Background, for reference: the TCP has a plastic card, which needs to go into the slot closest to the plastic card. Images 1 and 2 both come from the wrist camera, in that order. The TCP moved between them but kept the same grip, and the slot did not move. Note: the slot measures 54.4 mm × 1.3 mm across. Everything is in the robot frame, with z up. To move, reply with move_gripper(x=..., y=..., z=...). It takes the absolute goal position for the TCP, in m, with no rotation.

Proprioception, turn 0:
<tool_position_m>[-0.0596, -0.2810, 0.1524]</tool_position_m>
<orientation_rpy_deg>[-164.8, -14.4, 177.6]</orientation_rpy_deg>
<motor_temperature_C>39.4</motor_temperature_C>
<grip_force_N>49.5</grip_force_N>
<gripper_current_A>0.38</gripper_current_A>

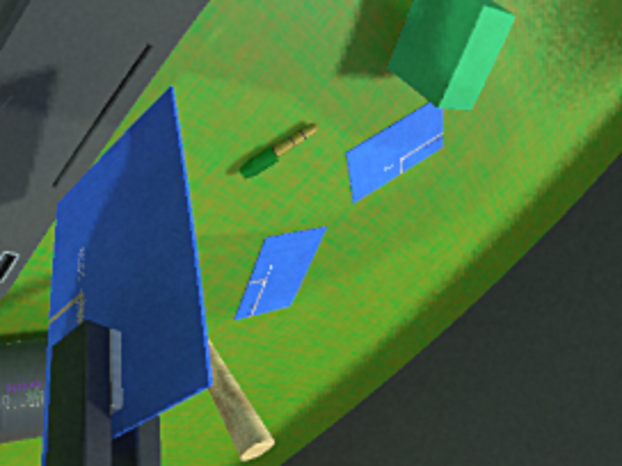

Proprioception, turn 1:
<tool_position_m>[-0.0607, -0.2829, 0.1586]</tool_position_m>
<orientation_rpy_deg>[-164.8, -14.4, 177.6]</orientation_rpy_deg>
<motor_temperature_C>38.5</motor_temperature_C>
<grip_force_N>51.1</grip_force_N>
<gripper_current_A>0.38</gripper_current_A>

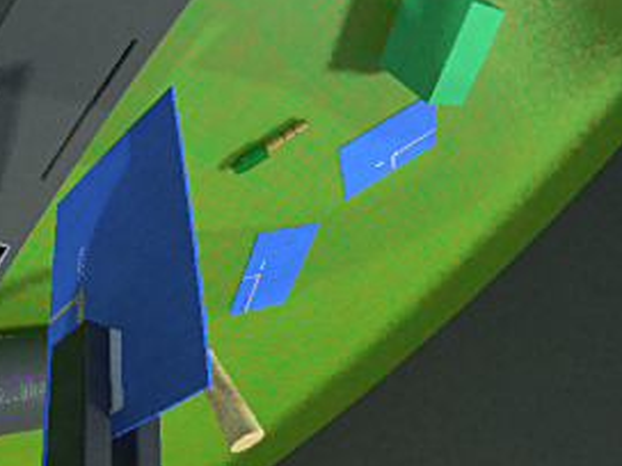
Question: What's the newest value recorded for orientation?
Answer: [-164.8, -14.4, 177.6]
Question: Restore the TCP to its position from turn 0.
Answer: move_gripper(x=-0.0596, y=-0.2810, z=0.1524)
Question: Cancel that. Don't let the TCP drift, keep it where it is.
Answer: move_gripper(x=-0.0607, y=-0.2829, z=0.1586)
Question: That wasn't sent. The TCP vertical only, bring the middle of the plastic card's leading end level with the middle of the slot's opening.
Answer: move_gripper(x=-0.0607, y=-0.2829, z=0.1378)
